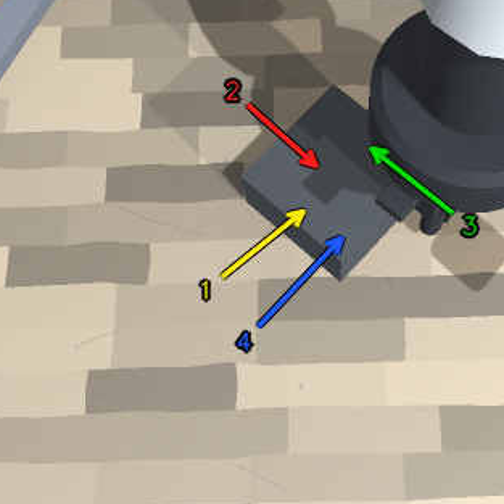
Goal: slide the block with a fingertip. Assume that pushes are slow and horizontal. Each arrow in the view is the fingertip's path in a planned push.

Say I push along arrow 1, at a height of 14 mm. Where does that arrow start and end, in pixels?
From (223, 275) to (302, 211)

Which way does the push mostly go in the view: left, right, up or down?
right

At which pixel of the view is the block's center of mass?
(337, 182)

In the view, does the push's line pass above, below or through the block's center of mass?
Through it

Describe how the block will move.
It slides along with almost no turn.
